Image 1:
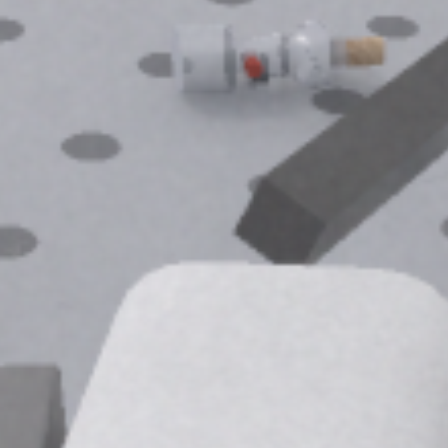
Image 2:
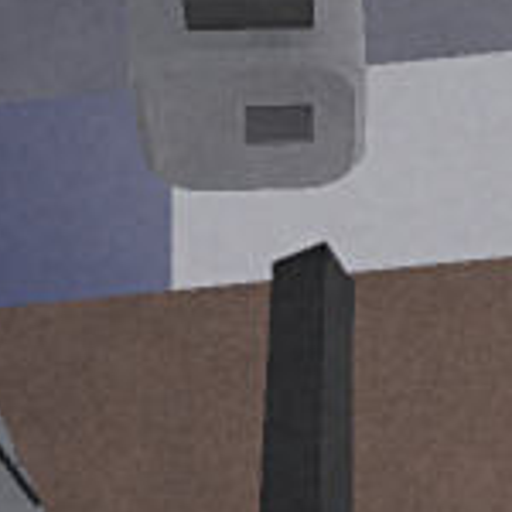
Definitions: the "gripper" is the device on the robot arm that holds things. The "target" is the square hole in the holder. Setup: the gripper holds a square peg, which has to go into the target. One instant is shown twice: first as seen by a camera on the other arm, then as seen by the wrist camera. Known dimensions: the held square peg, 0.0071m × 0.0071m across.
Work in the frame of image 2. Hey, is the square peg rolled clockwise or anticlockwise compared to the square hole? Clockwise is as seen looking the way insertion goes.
Anticlockwise
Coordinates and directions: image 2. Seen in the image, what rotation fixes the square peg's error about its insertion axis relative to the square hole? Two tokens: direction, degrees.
clockwise 28
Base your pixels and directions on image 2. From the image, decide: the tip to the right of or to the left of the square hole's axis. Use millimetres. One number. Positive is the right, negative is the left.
3.4
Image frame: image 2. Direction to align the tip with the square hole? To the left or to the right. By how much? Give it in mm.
3.4 mm left
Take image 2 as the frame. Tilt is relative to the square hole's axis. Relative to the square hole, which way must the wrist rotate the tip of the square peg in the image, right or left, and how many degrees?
Left, 3 degrees
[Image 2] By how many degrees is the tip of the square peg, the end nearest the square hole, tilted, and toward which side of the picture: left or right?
3° to the right
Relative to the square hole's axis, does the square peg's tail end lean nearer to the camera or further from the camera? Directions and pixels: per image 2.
Nearer
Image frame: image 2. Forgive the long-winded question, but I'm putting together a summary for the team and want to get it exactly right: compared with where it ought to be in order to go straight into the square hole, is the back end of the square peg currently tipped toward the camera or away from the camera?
Toward
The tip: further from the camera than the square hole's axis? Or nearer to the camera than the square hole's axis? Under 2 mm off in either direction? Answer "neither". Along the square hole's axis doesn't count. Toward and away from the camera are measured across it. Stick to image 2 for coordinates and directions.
Further
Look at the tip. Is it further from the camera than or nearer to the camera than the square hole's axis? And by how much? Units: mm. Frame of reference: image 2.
4.8 mm further
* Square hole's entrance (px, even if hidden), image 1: x=309, y=367
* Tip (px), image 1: x=278, y=228
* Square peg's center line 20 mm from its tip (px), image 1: x=382, y=146
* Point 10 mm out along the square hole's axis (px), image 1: x=324, y=304
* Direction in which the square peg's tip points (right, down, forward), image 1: [-0.44, 0.41, -0.80]
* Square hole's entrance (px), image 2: x=277, y=126
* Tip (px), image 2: x=313, y=272
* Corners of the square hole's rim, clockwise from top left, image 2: x=241, y=108, x=310, y=105, x=311, y=143, x=244, y=145
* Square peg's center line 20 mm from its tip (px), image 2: x=309, y=393
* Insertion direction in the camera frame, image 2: [-0.06, -0.94, 0.33]
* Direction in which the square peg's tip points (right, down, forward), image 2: [-0.02, -0.76, 0.65]
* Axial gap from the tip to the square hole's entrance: 16.8 mm
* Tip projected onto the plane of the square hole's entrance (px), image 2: x=306, y=147
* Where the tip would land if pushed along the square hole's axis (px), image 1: x=249, y=330
